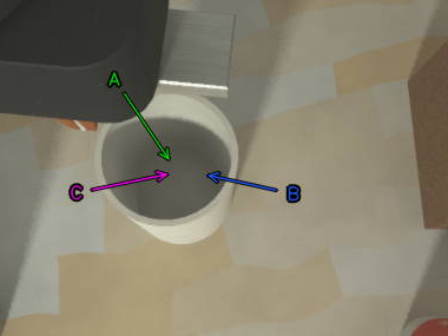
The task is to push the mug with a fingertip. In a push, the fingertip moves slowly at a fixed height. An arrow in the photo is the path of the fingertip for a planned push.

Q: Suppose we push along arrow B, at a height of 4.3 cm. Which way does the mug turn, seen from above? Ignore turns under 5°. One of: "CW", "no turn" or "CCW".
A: no turn

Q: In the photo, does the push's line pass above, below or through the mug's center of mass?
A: Through it

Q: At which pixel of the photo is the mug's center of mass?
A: (178, 172)

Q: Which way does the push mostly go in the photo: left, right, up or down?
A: left

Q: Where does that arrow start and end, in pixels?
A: From (276, 190) to (209, 175)
